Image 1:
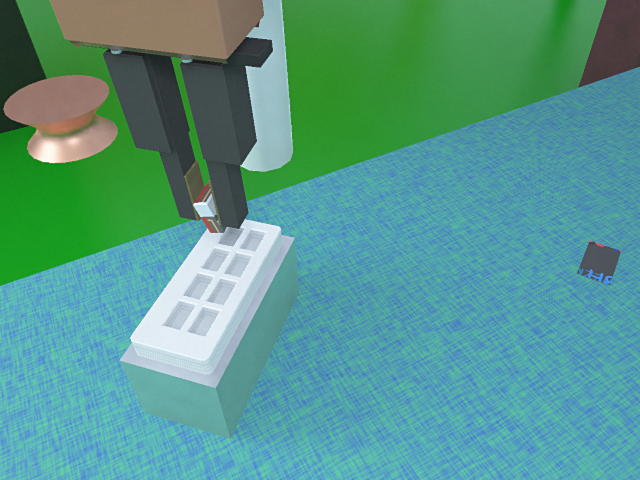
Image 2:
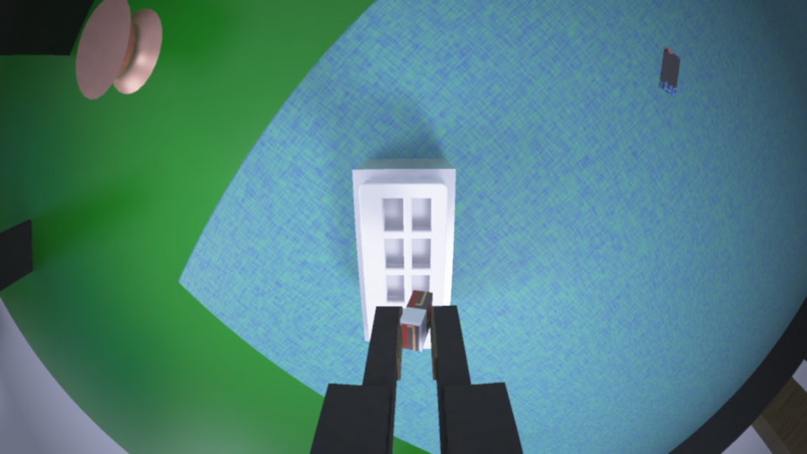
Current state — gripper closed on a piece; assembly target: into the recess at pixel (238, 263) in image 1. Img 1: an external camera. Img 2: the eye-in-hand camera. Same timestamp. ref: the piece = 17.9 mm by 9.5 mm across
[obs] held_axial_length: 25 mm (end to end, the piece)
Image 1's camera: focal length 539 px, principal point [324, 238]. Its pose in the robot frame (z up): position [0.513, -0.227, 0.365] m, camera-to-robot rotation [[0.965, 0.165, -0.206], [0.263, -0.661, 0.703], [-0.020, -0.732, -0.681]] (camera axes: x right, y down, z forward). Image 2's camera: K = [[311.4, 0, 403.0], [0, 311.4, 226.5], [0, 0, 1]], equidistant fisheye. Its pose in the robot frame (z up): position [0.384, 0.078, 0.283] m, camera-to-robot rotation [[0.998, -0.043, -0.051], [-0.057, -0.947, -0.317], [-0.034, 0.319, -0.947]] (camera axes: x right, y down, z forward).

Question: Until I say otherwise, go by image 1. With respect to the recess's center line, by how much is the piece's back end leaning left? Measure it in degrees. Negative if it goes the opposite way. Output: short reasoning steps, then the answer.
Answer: Leading end at [223, 223]
20 mm back along its center line: [209, 199]
If it were straight, that would be at [218, 197]
The difference has a component of 9.3 px left
At about 1.75 px/mm, that's 9.3 / 1.75 = 5.3 mm
Its back end leans asin(5.3 / 20) = 15° that way, so its leading end points right
So: 15

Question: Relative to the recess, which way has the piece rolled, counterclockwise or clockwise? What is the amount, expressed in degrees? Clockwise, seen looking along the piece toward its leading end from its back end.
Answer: Counterclockwise, 1 degree

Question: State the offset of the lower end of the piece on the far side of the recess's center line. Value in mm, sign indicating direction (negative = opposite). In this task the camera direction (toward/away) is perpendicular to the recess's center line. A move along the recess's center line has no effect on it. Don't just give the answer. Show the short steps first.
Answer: Image 1: leading end at [223, 223], recess at [238, 263]
Image 2: leading end at [423, 304], recess at [421, 254]
Let g be the gap along the axis, d the offset away from image 1's camera, and s the offset to the right in image 1
s ≈ -4.2 mm
In image 1 it looks 25.7 mm out along the axis: 0.71 g + 0.7 d + 0.01 s = 25.7
In image 2 it looks 25.3 mm out along the axis: 0.4 g - 0.8 d - 0.45 s = 25.3
Solving: g = 43.6 mm, d = -7.5 mm
So: -7.5
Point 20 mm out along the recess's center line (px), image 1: [234, 242]
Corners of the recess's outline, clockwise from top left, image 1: [236, 252], [252, 255], [240, 276], [223, 272]
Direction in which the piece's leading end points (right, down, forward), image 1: [0.29, 0.69, 0.67]
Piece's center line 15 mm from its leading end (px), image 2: [416, 323]
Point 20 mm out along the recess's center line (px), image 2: [422, 268]
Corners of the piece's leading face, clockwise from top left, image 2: [416, 290], [431, 292], [431, 317], [416, 315]
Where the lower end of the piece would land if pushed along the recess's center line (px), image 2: [422, 266]
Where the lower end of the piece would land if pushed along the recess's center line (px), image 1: [233, 272]

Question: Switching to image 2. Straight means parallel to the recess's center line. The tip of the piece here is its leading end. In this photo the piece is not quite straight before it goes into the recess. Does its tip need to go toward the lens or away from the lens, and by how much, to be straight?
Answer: Away from the lens, 5°

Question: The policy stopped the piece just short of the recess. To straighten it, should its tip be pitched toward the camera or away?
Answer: Its tip should be pitched away from the camera.

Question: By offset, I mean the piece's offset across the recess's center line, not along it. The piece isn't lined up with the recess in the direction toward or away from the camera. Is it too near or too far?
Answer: Too far

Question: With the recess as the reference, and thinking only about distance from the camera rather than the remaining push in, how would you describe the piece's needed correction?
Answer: Closer to the camera
